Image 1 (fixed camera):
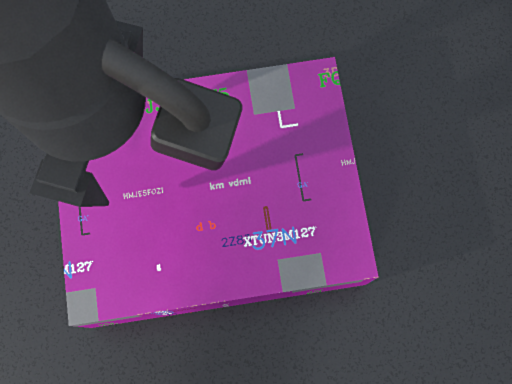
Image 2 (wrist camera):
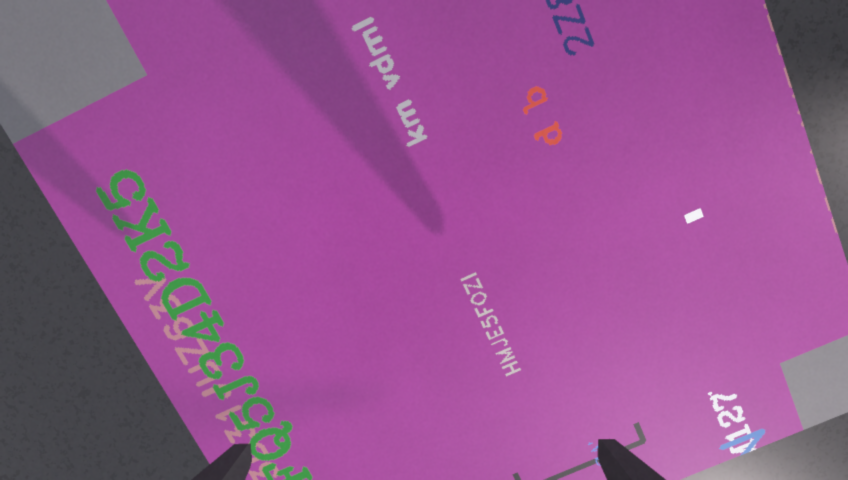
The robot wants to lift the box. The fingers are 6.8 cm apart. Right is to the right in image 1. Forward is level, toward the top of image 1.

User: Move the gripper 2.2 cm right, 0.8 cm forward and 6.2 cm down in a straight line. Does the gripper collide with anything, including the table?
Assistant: Yes.
